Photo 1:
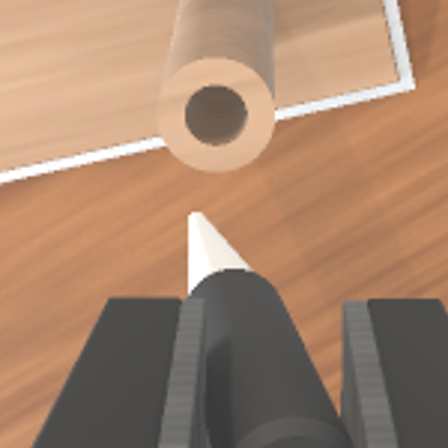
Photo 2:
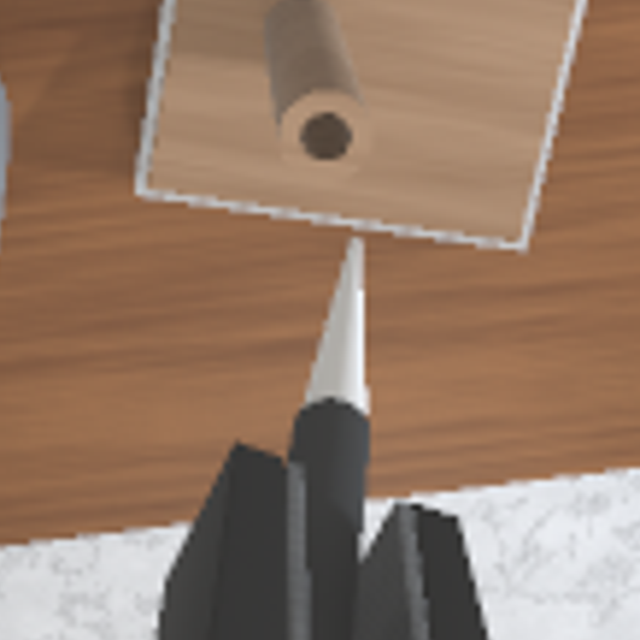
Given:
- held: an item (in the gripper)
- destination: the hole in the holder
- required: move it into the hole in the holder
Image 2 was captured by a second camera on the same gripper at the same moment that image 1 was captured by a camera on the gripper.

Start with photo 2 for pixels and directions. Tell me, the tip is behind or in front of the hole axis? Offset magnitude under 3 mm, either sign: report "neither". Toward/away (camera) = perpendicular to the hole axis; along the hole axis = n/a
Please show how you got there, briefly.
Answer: Photo 2: tip at (355, 243), hole at (326, 137)
Photo 1: tip at (196, 218), hole at (216, 115)
Let g be the gap along the axis, d the offset away from photo 2's camera, and s the offset to the right in photo 2
s ≈ 0.7 mm
In photo 2 it looks 15.8 mm out along the axis: 0.33 g + 0.94 d = 15.8
In photo 1 it looks 12.0 mm out along the axis: 0.27 g - 0.71 d + 0.64 s = 12.0
Solving: g = 45.2 mm, d = 0.9 mm
Answer: neither
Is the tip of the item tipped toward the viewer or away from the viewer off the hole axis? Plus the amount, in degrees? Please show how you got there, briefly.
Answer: If it were straight, the item would be seen about 24° from end-on
It's seen about 28° from end-on
Its rear end leans 28 - 24 = 4° away from the viewer, so its tip points toward the viewer
Answer: toward, 4°
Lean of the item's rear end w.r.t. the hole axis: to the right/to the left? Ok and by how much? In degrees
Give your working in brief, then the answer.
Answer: Tip at (355, 243)
50 mm back along its center line: (329, 447)
If it were straight, that would be at (396, 414)
The difference has a component of 73.3 px to the left
At about 8.72 px/mm, that's 73.3 / 8.72 = 8.4 mm
Its rear end leans asin(8.4 / 50) = 10° that way, so its tip points to the right
Answer: left, 10°
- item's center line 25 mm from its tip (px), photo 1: (213, 265)
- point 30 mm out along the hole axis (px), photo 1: (210, 181)
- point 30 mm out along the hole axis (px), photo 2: (340, 200)
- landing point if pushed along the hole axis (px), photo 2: (330, 141)
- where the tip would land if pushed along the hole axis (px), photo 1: (208, 113)
